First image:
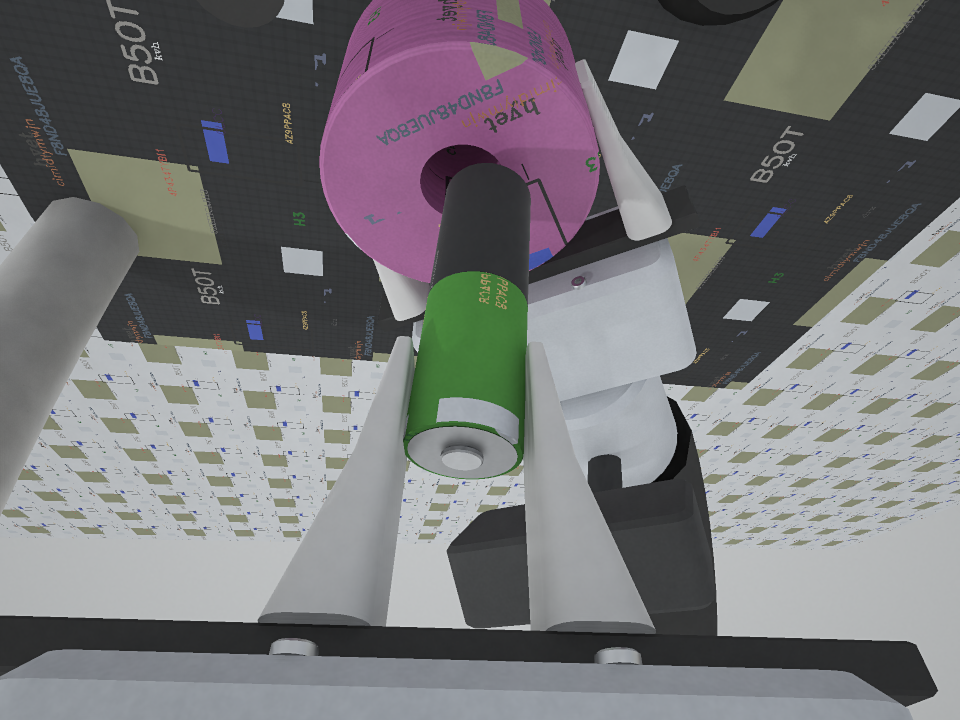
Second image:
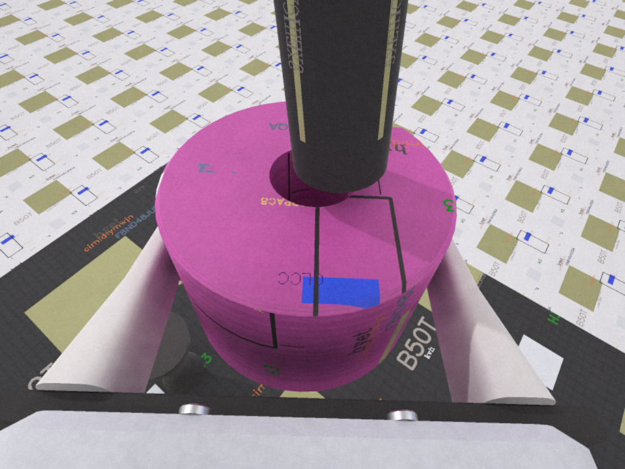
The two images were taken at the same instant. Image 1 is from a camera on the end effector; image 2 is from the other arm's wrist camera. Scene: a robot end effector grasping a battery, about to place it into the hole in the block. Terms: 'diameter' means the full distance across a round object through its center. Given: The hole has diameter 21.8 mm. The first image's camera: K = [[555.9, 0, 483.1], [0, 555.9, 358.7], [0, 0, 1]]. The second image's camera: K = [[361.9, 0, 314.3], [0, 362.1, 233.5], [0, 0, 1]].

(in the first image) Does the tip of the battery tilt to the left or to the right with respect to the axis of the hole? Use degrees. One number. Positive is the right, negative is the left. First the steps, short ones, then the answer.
Tip at [488, 199]
50 mm back along its center line: [471, 361]
If it were straight, that would be at [496, 359]
The difference has a component of 24.8 px to the left
At about 5.2 px/mm, that's 24.8 / 5.2 = 4.8 mm
Its back end leans asin(4.8 / 50) = 6° that way, so its tip points to the right
Answer: 6
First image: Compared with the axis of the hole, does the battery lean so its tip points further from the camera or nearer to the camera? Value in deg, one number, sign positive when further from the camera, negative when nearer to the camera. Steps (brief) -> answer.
If it were straight, the battery would be seen about 36° from end-on
It's seen about 37° from end-on
Its back end leans 37 - 36 = 1° further from the camera, so its tip points nearer to the camera
Answer: -1
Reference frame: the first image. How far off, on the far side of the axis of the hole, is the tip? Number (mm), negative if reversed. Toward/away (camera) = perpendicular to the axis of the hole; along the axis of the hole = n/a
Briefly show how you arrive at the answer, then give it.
The first image: tip at [488, 199], hole at [463, 183]
The second image: tip at [339, 162], hole at [314, 174]
Let g be the gap along the axis, d the offset away from the first image's camera, and s the offset to the right in the first image
s ≈ 6.2 mm
In the first image it looks 3.6 mm out along the axis: 0.57 g + 0.82 d - 0.03 s = 3.6
In the second image it looks 3.0 mm out along the axis: 0.75 g - 0.61 d - 0.25 s = 3.0
Solving: g = 6.3 mm, d = 0.3 mm
Answer: 0.3
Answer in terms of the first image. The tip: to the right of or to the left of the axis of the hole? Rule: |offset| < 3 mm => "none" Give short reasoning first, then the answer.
Tip at [488, 199], hole at [463, 183]
Gap along the axis ≈ 6.3 mm
Pushed straight in, it lands at [487, 184]
Its miss has a component of 24.2 px to the right
Scale that way ≈ 3.94 px/mm
Offset = 24.2 / 3.94 = 6.1 mm
Answer: Right
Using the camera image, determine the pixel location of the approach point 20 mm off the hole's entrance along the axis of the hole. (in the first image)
[463, 235]
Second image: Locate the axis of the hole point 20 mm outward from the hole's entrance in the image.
[318, 98]
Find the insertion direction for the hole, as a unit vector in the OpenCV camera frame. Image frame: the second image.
[-0.04, 0.63, 0.78]
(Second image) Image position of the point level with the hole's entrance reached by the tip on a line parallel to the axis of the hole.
[337, 183]
